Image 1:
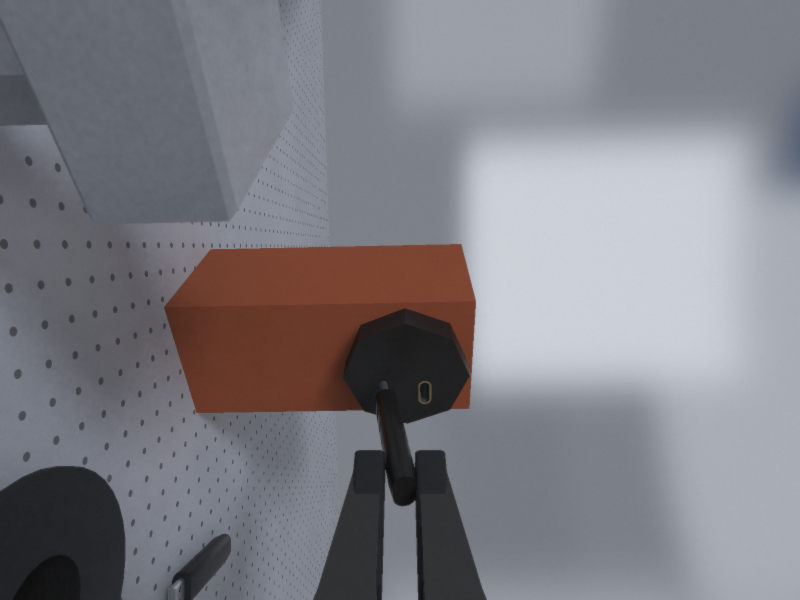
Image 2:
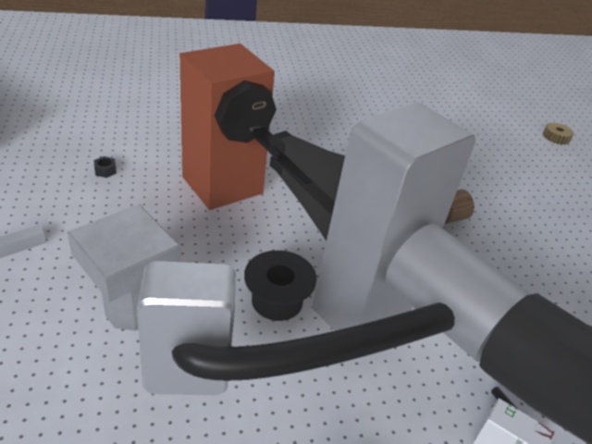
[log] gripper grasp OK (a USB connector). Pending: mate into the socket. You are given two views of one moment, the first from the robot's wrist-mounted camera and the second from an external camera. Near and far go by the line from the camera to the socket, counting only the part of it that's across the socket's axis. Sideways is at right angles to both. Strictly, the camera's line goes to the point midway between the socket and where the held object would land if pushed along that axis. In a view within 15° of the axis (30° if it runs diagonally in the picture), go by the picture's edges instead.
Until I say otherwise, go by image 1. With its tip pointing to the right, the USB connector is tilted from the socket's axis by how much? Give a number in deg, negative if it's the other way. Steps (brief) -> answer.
Tip at (383, 391)
30 mm back along its center line: (395, 449)
If it were straight, that would be at (380, 461)
The difference has a component of 15.8 px to the right
At about 3.55 px/mm, that's 15.8 / 3.55 = 4.5 mm
Its tail end leans asin(4.5 / 30) = 9° that way, so its tip points to the left
So: -9
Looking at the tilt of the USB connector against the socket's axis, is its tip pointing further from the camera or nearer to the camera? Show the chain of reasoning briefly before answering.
If it were straight, the USB connector would be seen about 41° from end-on
It's seen about 33° from end-on
Its tail end leans 41 - 33 = 8° nearer to the camera, so its tip points further from the camera
So: Further
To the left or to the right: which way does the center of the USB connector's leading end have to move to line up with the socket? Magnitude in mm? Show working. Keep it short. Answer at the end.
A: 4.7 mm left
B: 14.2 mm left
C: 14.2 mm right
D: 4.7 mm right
Tip at (383, 391), socket at (424, 392)
Gap along the axis ≈ 4.3 mm
Pushed straight in, it lands at (383, 382)
Its miss has a component of 40.9 px to the left
Scale that way ≈ 2.89 px/mm
Offset = 40.9 / 2.89 = 14.2 mm
So: C
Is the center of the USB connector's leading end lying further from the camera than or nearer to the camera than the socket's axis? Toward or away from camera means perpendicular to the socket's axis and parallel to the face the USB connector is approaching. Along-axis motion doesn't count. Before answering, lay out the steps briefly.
Image 1: tip at (383, 391), socket at (424, 392)
Image 2: tip at (255, 128), socket at (259, 105)
Let g be the gap along the axis, d the offset away from image 1's camera, and s the offset to the right in image 1
s ≈ -14.1 mm
In image 1 it looks -1.2 mm out along the axis: 0.66 g + 0.75 d + 0.05 s = -1.2
In image 2 it looks 13.2 mm across the axis (down is positive): -0.7 d - 0.71 s = 13.2
Solving: g = 4.4 mm, d = -4.6 mm
So: Nearer
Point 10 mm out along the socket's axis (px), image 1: (426, 412)
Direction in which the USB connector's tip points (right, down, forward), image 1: [-0.14, -0.38, 0.92]
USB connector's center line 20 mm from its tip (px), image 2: (267, 139)
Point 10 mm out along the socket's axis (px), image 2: (267, 112)
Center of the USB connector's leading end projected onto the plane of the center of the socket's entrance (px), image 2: (251, 125)
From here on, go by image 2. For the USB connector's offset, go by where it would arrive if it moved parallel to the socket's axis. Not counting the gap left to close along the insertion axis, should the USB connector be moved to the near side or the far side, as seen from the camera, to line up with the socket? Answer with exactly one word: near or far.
near
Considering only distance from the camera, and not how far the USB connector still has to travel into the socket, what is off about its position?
It is too far from the camera
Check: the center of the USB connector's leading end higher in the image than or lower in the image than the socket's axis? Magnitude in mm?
13.1 mm lower
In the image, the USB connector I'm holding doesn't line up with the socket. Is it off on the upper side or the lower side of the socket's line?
lower
